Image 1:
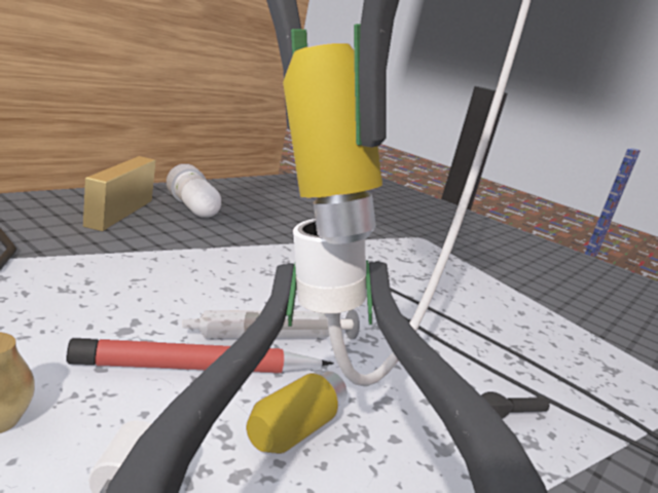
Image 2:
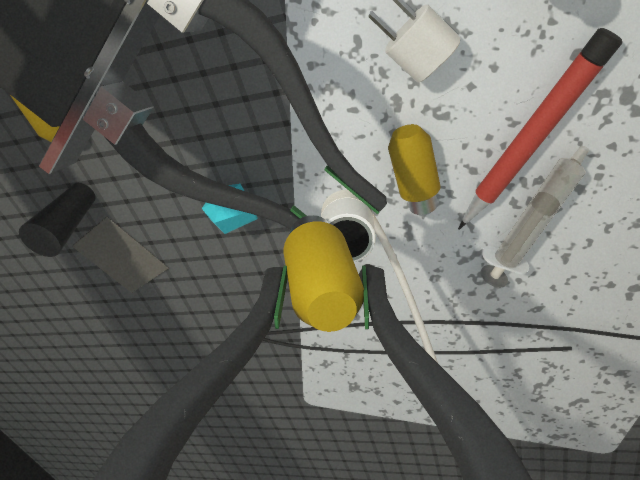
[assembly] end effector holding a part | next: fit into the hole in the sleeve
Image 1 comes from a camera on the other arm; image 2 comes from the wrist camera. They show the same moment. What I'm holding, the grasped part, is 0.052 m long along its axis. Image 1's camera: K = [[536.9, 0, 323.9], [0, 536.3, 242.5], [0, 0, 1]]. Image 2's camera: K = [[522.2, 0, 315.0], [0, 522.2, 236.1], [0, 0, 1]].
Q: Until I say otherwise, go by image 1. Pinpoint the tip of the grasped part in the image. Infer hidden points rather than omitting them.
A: (348, 238)

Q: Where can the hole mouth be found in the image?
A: (329, 227)

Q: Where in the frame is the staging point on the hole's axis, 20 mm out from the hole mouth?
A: (326, 163)

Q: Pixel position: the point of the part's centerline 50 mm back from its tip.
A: (322, 55)

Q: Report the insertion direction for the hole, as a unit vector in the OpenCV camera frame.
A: [0.04, 0.94, 0.35]

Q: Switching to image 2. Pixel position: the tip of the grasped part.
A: (310, 231)

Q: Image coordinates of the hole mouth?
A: (347, 239)

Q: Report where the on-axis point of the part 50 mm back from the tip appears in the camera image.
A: (331, 308)

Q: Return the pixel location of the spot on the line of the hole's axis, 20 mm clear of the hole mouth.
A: (347, 266)

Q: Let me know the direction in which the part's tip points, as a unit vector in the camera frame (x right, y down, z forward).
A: [-0.14, -0.48, 0.87]

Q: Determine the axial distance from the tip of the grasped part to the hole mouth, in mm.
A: 1 mm

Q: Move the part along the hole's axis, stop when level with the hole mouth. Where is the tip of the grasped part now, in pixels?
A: (310, 230)

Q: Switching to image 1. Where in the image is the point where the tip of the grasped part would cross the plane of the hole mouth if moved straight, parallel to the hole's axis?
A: (348, 242)

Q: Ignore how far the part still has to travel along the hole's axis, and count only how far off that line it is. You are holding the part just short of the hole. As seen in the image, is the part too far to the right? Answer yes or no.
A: Yes

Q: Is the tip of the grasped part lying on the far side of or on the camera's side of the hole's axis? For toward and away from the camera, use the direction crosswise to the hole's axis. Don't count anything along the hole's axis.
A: Camera's side

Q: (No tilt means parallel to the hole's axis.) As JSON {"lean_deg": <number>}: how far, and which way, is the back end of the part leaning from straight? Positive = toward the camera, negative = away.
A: {"lean_deg": -8.9}

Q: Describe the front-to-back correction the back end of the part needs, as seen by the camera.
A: Leaning toward the camera

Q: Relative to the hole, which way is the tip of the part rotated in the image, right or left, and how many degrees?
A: Right, 5.9 degrees

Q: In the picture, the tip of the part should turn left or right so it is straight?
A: left

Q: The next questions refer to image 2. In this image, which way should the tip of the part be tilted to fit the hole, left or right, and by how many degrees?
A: Right, 10.6 degrees

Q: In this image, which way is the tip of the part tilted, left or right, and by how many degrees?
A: Left, 10.6 degrees

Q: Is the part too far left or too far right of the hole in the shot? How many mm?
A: Left, 15 mm

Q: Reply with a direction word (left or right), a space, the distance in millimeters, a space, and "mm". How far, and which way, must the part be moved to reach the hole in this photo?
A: right 15 mm
